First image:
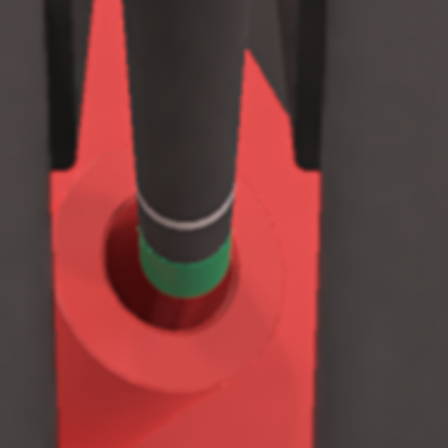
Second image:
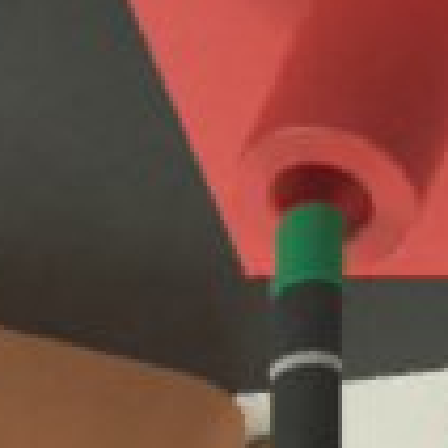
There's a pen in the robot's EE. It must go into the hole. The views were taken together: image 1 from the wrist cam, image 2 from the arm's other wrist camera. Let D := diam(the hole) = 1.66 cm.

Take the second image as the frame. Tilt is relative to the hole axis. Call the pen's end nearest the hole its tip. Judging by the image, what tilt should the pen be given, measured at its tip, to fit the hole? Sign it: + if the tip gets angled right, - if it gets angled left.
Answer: 20°
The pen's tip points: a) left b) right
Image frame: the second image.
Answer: a
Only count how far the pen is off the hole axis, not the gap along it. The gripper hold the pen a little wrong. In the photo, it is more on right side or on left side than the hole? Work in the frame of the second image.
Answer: Left side
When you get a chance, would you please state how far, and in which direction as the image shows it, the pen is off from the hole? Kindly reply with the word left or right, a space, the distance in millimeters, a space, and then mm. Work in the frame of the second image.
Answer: left 1 mm
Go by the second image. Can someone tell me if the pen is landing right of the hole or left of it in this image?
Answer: It's landing left of it.
